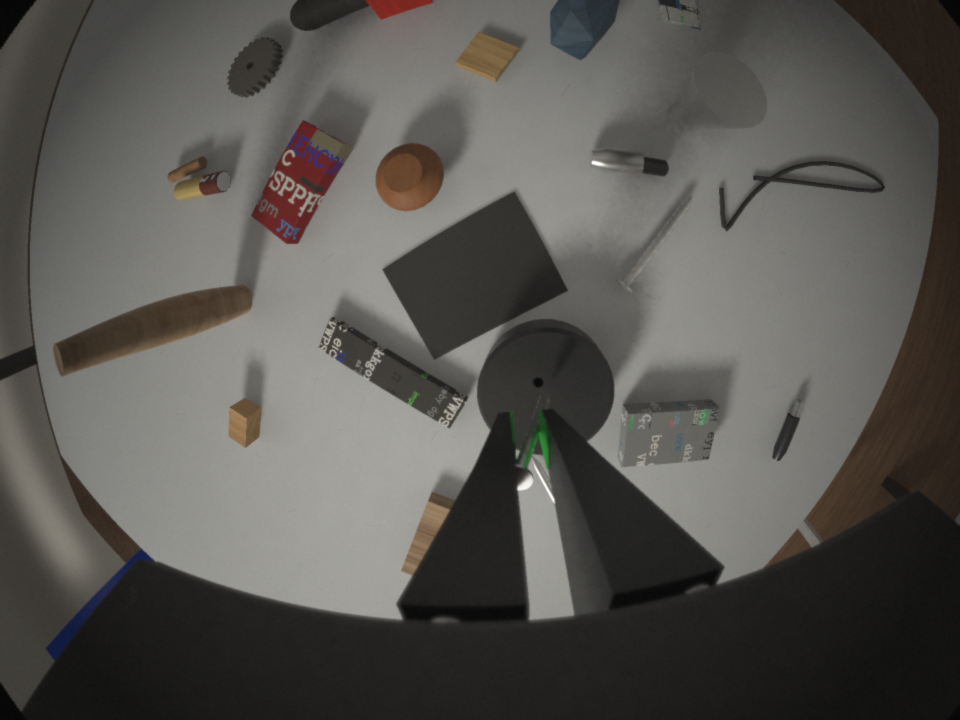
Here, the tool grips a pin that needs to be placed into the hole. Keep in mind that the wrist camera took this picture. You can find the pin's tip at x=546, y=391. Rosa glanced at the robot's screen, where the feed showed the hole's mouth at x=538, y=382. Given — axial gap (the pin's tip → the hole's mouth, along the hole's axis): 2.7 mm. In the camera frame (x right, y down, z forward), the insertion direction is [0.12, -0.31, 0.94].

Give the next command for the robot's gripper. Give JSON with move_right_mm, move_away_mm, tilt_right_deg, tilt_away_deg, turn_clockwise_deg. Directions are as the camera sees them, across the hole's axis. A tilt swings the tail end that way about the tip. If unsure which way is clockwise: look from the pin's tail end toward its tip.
{"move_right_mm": -3.6, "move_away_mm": -3.5, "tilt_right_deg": 11, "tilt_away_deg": -5, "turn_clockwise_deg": 0}
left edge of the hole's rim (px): x=533, y=382
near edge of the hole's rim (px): x=538, y=377
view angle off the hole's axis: 21°
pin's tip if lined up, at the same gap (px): x=538, y=384
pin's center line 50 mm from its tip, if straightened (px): x=552, y=447
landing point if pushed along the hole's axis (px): x=546, y=388
